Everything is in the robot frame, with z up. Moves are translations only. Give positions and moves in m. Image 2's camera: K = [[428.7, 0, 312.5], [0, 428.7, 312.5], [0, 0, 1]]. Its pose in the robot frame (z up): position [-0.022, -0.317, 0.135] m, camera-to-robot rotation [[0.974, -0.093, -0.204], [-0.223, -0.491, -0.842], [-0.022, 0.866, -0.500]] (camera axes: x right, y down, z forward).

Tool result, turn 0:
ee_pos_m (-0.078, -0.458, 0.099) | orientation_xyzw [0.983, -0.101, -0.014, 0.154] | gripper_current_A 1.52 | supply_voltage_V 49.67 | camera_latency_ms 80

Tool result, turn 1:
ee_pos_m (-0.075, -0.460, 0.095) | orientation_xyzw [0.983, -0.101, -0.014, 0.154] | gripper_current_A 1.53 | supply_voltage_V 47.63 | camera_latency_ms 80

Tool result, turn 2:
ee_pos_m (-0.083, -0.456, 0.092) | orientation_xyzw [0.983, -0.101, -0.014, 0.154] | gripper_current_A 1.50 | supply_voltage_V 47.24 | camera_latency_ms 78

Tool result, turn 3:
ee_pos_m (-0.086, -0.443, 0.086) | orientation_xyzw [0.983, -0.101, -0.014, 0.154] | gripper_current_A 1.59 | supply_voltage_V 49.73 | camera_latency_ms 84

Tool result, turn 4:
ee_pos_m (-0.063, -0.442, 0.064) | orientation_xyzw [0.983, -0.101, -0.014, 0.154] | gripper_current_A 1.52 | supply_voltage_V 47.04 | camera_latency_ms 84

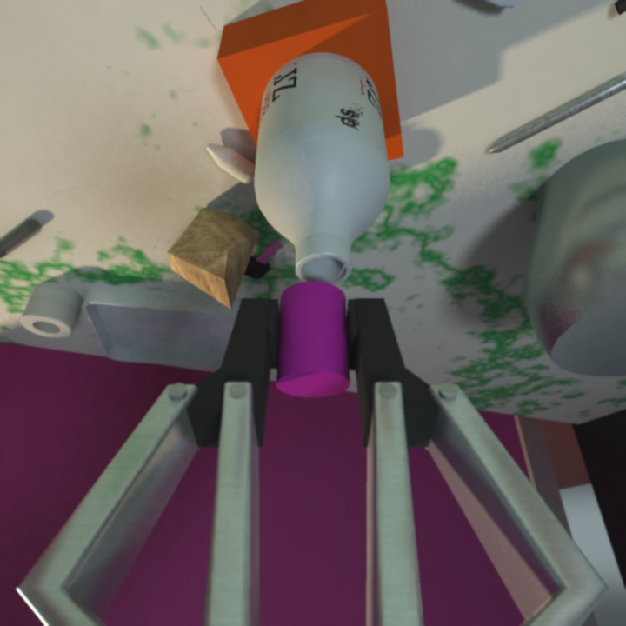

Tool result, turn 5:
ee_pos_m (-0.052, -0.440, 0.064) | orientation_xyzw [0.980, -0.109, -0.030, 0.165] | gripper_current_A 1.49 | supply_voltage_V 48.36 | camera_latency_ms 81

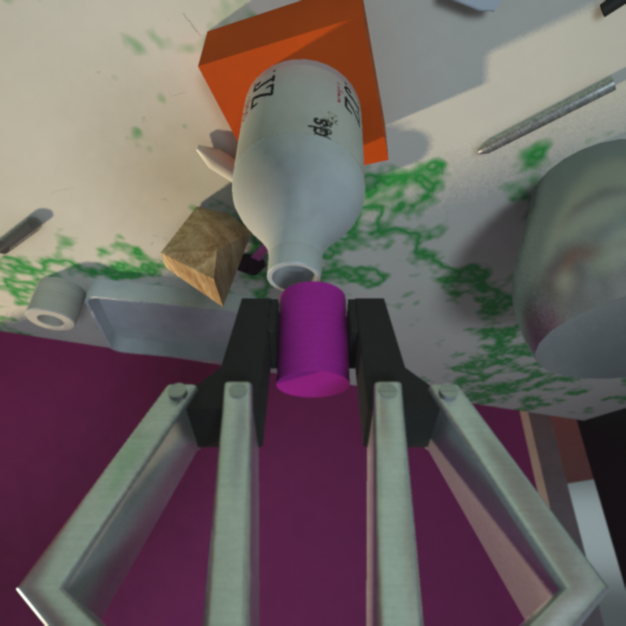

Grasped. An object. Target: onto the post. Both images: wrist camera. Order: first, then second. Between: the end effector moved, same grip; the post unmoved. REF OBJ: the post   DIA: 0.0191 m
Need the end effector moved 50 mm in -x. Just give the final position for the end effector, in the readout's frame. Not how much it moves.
(-0.102, -0.440, 0.064)
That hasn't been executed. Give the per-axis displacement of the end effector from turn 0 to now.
(0.026, 0.018, -0.035)
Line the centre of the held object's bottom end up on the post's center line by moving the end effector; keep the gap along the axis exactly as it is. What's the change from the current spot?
(-0.006, 0.003, 0.000)
